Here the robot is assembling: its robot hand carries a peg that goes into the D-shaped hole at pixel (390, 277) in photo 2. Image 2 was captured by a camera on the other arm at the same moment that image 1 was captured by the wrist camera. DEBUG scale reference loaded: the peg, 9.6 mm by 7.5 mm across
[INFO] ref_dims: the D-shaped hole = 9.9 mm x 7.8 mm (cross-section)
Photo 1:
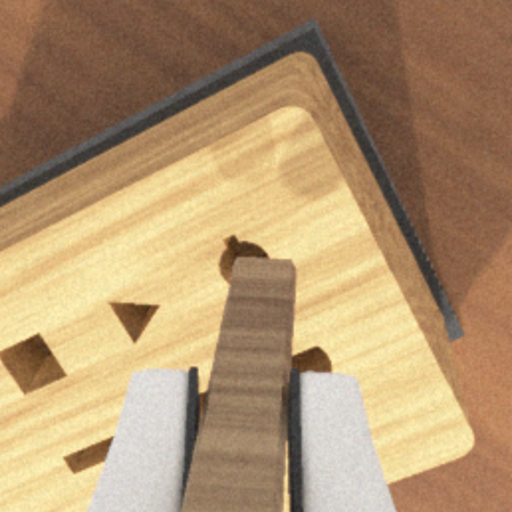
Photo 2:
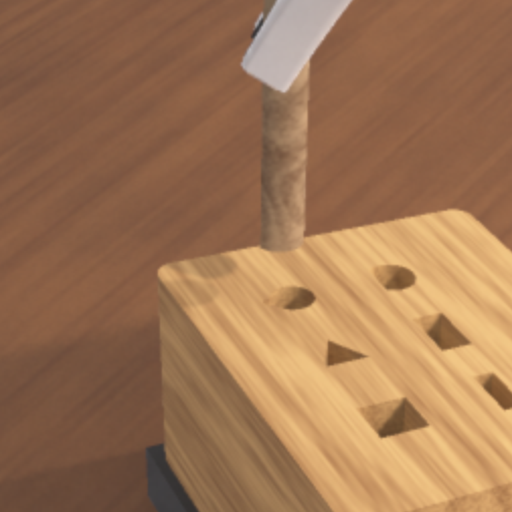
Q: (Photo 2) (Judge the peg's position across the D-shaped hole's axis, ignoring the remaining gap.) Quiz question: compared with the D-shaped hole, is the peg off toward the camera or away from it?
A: Toward it
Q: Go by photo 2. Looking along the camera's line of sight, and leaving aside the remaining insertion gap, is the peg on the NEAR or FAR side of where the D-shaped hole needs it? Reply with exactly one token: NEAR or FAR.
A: NEAR
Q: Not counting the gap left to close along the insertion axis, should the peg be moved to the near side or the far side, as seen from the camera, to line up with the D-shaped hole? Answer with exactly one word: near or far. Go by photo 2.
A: far
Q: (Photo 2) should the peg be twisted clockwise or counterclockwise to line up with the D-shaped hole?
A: counterclockwise
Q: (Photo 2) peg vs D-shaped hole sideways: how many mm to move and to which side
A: 21 mm, right
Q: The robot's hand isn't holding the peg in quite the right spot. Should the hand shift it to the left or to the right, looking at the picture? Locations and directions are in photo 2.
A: It should shift it to the right.
